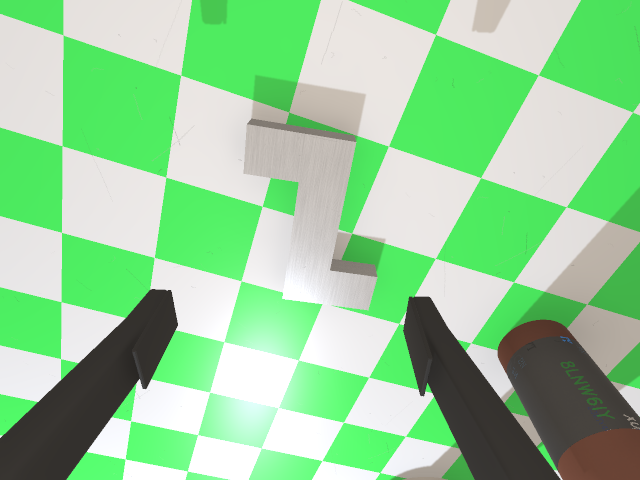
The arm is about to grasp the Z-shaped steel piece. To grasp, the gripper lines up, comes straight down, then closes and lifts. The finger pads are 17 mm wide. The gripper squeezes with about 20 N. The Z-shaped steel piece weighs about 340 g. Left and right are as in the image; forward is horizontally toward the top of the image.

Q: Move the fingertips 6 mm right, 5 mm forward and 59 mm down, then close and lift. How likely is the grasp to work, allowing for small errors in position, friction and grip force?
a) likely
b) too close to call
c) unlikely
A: a

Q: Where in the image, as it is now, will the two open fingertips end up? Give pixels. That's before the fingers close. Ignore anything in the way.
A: (223, 228) and (396, 233)

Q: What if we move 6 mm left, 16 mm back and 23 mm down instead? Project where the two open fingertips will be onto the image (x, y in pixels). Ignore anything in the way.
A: (185, 304) and (380, 310)

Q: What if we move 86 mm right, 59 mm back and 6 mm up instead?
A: (385, 420) and (585, 425)
